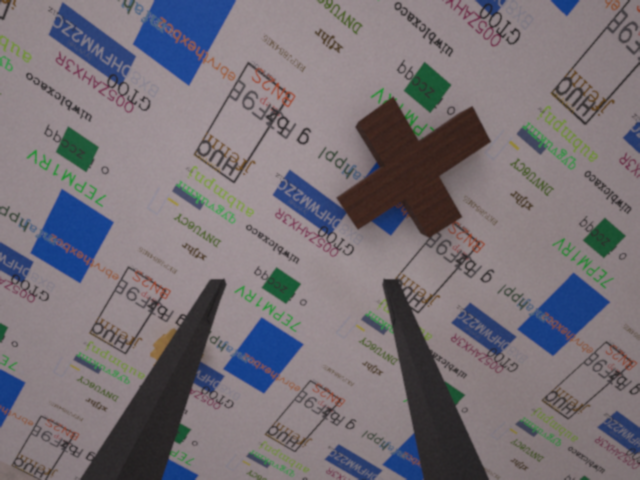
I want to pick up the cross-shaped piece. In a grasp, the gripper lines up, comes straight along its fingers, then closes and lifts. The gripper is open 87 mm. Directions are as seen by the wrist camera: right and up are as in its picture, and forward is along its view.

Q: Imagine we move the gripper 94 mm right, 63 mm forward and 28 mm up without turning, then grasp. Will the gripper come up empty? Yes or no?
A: Yes

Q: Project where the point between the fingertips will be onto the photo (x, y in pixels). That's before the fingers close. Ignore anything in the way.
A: [426, 233]

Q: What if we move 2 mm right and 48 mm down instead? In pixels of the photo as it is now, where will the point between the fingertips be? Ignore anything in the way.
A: [308, 367]

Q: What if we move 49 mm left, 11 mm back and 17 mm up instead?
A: [206, 251]
